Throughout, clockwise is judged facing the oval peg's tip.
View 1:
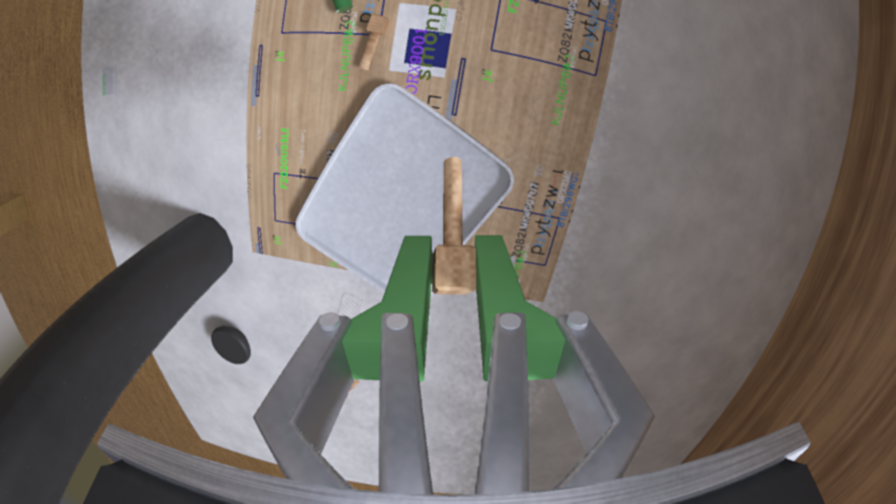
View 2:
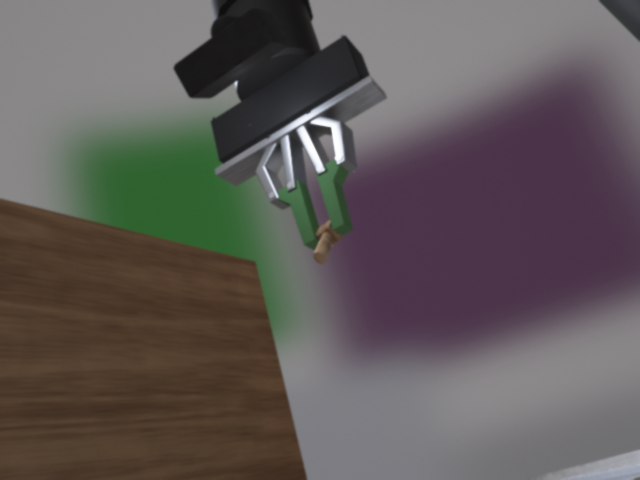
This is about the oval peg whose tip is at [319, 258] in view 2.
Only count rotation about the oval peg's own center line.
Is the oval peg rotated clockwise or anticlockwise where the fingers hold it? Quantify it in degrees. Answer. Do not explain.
Anticlockwise, 9°
